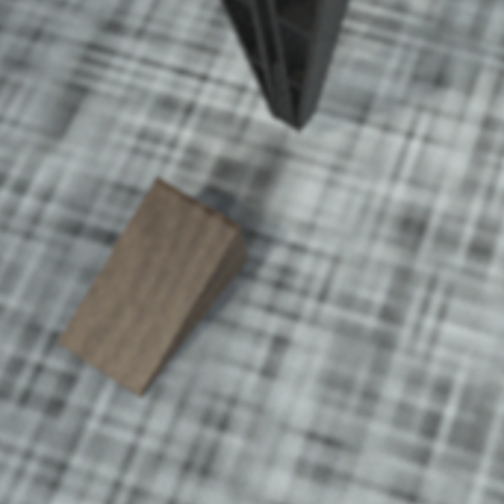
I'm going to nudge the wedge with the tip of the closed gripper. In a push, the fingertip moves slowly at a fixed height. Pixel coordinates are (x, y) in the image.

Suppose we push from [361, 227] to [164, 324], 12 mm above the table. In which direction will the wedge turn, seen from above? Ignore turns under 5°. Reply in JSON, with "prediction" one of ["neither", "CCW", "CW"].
{"prediction": "CW"}
